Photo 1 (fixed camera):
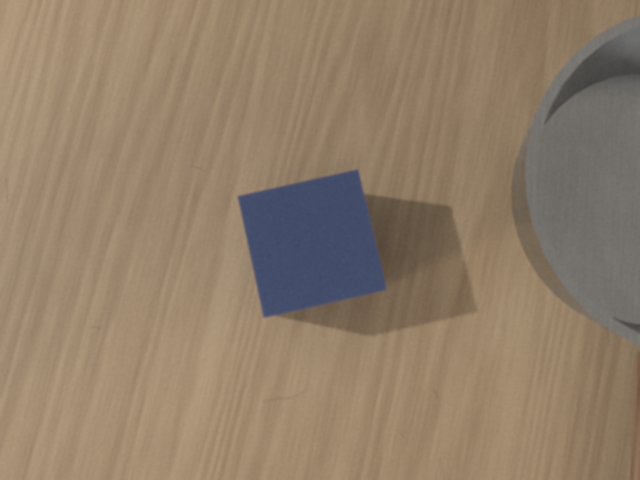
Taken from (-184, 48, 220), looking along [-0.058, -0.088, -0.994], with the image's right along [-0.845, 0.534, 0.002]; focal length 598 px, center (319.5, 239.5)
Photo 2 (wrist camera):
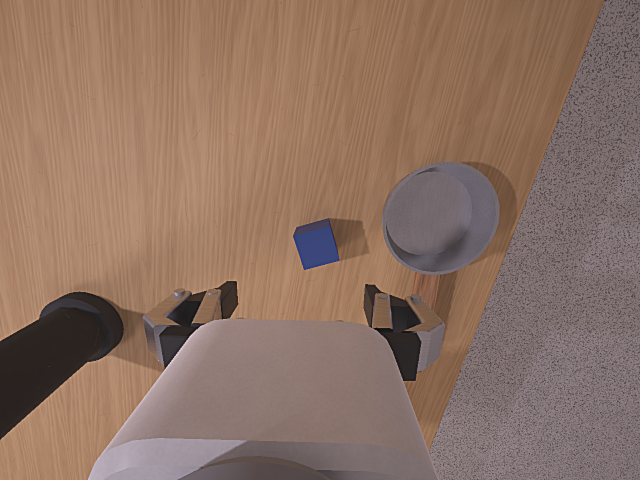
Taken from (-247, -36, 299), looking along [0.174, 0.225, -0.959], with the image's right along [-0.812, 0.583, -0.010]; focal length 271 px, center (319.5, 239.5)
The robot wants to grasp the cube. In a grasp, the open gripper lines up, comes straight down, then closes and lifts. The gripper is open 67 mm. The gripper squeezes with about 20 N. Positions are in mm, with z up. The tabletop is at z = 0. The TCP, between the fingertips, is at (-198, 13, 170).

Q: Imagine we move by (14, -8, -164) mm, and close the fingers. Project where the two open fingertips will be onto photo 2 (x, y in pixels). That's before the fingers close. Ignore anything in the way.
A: (267, 224) and (328, 226)

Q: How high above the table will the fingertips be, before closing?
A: 7 mm

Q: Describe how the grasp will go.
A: A finger hits the cube on the way in.

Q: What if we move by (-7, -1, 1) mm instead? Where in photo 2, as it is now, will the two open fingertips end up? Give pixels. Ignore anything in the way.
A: (246, 285) and (374, 288)

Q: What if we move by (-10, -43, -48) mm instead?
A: (228, 202) and (330, 204)
